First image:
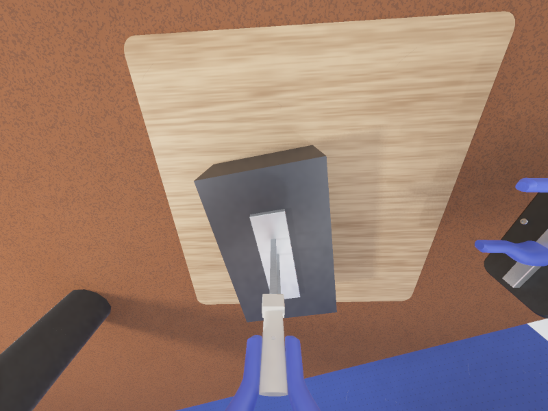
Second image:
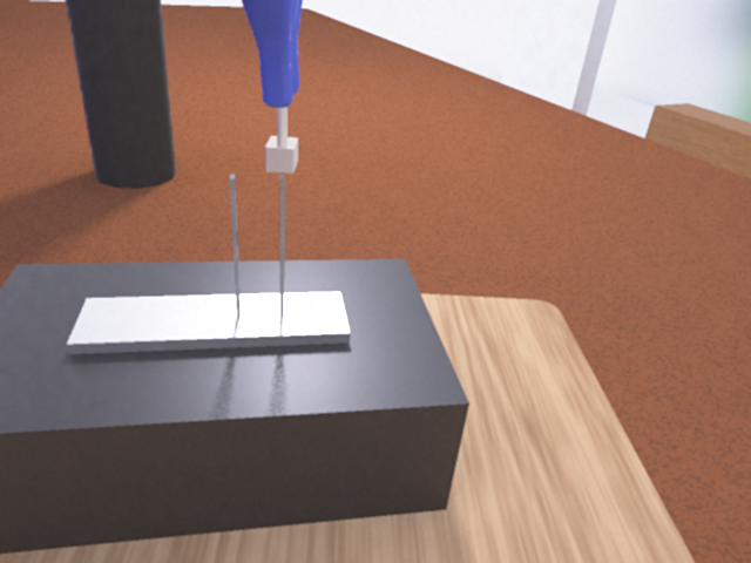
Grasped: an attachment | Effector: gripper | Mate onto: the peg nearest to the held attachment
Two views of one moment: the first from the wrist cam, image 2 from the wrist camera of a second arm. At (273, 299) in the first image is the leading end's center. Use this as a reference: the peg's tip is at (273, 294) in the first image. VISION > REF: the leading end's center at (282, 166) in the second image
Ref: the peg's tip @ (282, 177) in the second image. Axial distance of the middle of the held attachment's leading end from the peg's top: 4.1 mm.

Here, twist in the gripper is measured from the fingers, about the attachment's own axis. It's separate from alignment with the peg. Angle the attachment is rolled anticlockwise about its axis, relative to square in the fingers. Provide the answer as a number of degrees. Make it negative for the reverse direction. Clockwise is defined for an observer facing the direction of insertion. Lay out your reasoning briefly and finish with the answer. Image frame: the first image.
Across its leading end, its midline runs from (262, 299) to (283, 299)
Square in the fingers, that would run from (262, 299) to (283, 299)
So it's rolled about 0°
Answer: 0
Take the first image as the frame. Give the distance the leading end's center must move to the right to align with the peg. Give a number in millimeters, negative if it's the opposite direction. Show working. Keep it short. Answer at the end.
Leading end at (273, 299), peg at (273, 294)
Gap along the axis ≈ 4.1 mm
Pushed straight on, it lands at (273, 293)
Its miss has a component of 0.2 px to the left
Scale that way ≈ 1.49 px/mm
Offset = 0.2 / 1.49 = 0.1 mm
Answer: 0.1
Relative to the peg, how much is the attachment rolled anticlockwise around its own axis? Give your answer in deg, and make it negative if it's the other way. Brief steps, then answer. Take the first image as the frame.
Across its leading end, its midline runs from (262, 299) to (283, 299)
Matched to the peg, that would run from (263, 300) to (283, 297)
So it's rolled about 10° clockwise
Answer: -10
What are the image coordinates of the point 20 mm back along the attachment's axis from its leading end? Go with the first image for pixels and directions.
(273, 329)
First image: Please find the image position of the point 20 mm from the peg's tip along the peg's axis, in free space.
(273, 322)
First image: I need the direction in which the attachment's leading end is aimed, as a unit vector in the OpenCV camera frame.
[0.01, -0.44, 0.90]
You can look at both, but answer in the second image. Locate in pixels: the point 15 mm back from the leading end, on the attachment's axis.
(282, 127)
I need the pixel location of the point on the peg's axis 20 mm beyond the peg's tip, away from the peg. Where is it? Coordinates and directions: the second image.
(282, 124)
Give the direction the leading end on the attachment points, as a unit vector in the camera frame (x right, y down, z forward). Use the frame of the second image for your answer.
[-0.08, 0.86, 0.51]
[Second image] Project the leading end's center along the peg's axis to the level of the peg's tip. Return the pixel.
(282, 176)
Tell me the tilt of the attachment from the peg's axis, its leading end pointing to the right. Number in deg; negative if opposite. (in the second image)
0
